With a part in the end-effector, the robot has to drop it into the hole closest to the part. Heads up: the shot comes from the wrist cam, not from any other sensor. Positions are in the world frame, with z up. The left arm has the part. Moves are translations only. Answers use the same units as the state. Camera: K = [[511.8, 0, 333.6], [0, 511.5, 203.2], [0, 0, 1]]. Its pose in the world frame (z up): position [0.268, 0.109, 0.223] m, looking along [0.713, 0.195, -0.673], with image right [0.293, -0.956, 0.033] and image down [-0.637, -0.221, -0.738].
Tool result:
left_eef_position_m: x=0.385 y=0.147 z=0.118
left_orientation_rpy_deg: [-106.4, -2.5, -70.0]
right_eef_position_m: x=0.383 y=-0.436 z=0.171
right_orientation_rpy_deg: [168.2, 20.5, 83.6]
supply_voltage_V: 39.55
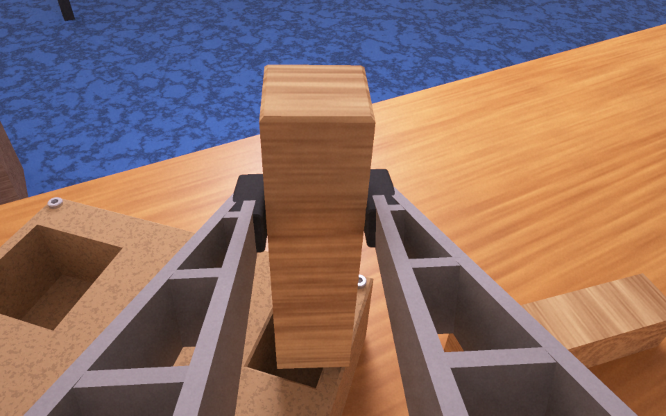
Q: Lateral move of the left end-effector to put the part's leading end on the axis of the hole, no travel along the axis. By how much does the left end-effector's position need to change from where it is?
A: x=-0.004 y=0.006 z=0.000
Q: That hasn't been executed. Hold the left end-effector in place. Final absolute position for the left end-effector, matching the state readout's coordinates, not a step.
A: x=0.385 y=0.147 z=0.118
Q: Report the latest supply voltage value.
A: 39.55 V
